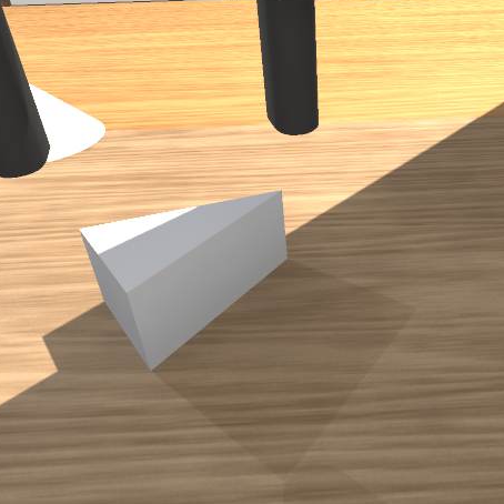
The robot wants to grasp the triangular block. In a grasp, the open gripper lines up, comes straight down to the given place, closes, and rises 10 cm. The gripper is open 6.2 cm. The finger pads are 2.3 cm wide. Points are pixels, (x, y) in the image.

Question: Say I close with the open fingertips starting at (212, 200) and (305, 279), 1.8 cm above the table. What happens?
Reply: It's held firmly, and lifts cleanly.
